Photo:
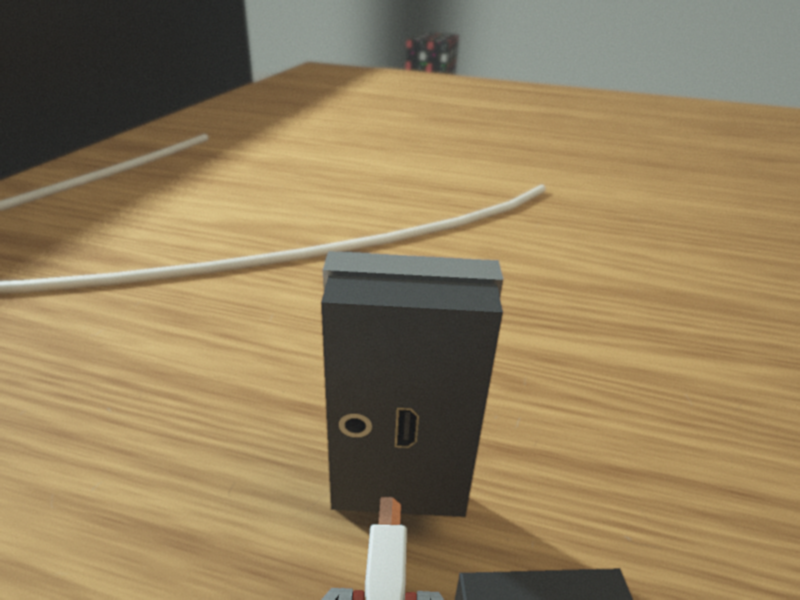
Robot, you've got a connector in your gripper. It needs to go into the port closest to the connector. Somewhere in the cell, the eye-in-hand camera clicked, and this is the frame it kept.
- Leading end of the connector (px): (390, 518)
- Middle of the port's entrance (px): (406, 428)
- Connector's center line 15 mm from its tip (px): (387, 577)
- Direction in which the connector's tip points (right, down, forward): [0.03, -0.45, 0.89]
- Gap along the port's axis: 29.0 mm
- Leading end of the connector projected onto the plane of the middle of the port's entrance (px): (395, 425)
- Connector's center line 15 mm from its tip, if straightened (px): (387, 582)
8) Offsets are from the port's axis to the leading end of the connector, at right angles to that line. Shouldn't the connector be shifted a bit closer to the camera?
No
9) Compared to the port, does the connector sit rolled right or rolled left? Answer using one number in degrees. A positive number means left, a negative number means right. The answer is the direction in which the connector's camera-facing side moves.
2
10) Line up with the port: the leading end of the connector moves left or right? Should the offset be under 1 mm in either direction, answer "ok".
Right
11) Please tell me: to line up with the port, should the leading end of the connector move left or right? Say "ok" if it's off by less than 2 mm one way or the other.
Right
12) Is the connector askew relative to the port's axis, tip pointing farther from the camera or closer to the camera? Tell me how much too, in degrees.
Farther, 7°
